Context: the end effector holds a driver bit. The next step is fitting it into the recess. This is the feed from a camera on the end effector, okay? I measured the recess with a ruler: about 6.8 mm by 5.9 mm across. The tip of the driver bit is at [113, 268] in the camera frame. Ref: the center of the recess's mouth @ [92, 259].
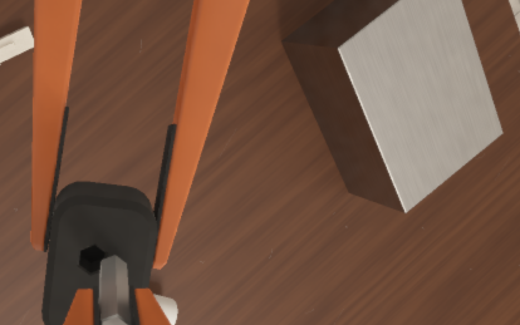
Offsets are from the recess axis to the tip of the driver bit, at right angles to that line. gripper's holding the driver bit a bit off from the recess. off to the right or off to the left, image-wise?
to the right

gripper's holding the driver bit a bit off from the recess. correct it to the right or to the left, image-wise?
to the left

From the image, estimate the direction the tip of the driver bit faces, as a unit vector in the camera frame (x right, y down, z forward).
[0.02, -0.31, 0.95]

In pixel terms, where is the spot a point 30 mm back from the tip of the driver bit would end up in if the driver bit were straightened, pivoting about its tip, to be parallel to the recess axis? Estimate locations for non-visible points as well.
[117, 319]

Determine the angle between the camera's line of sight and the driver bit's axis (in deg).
19 deg

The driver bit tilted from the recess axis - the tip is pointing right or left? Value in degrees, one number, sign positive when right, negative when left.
1

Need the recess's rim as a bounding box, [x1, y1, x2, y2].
[79, 246, 106, 273]

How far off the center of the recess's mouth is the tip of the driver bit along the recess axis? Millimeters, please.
1.1 mm

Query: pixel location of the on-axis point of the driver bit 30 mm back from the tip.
[114, 318]

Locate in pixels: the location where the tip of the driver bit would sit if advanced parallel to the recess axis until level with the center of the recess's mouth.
[112, 266]

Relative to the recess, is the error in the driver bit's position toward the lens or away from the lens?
Away from the lens

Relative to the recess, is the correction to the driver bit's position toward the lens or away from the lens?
Toward the lens
